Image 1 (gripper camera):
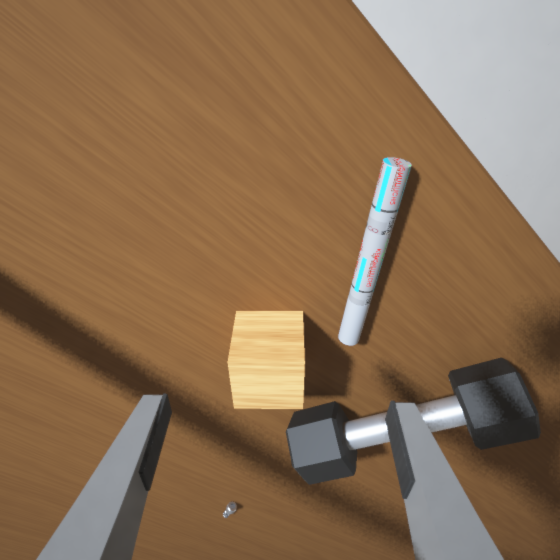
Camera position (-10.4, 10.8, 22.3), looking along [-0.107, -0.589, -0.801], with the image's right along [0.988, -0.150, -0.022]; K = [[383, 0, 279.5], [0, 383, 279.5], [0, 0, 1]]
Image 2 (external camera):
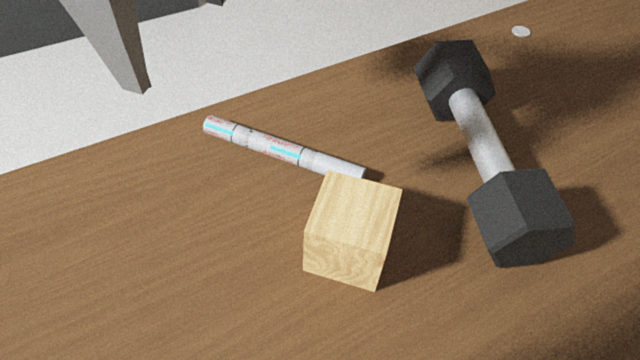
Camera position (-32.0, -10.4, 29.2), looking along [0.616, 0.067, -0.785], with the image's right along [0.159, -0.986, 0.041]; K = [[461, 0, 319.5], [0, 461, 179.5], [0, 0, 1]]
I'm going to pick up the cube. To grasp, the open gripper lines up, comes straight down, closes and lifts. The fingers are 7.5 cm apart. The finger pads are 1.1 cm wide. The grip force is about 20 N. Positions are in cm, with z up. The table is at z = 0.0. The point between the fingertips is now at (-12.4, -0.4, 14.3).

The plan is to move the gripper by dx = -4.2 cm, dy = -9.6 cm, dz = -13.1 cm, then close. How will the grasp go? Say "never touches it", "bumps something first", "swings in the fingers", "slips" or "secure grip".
bumps something first

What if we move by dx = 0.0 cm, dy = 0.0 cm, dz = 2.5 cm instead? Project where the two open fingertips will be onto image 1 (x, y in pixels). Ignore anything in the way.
(148, 473) and (405, 481)

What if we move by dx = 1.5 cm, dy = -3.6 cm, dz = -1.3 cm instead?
(239, 424) and (416, 430)

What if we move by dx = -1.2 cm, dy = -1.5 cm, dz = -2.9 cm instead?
(171, 368) and (345, 373)
